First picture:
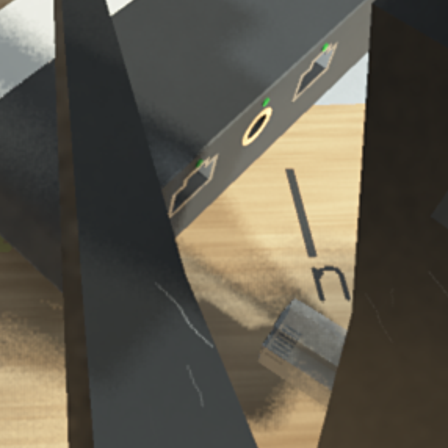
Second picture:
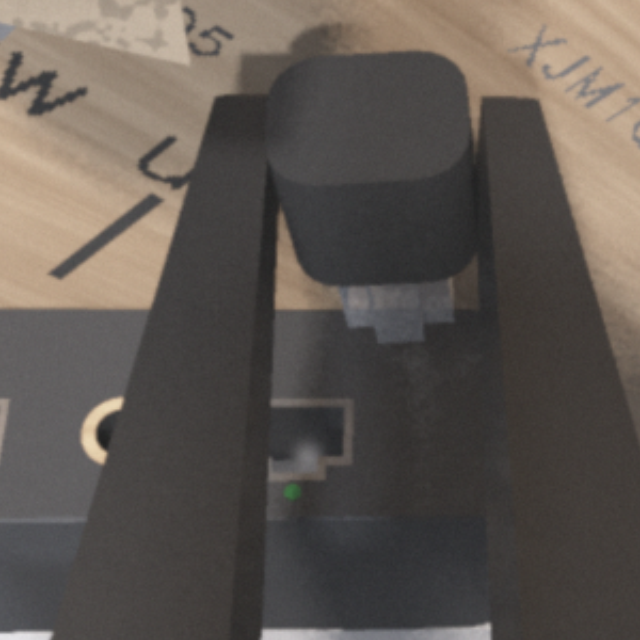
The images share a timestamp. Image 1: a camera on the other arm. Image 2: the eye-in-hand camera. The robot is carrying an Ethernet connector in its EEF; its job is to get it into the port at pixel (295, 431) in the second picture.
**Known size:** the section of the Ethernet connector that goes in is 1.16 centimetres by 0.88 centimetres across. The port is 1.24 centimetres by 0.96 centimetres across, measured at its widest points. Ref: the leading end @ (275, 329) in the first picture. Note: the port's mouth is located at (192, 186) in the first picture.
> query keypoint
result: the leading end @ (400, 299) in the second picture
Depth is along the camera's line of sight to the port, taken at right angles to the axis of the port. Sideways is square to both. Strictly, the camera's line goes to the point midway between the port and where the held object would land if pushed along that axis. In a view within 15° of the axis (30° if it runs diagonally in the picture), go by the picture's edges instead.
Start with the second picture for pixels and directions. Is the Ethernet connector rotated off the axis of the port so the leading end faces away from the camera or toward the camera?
away

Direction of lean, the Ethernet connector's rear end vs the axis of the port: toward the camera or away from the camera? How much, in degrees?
toward, 3°

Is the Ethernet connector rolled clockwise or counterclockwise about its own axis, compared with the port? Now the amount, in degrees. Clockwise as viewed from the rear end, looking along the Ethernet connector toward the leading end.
0°

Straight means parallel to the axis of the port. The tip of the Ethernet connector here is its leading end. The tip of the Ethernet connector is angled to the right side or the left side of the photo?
It is angled to the right side.

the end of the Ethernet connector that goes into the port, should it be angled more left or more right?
left
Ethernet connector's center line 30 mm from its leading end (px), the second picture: (371, 137)
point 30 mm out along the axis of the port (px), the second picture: (282, 300)
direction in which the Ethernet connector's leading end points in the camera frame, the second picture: [0.06, 0.50, 0.86]
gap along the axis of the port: 29.9 mm
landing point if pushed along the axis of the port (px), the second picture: (397, 429)
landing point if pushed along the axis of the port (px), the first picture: (150, 226)
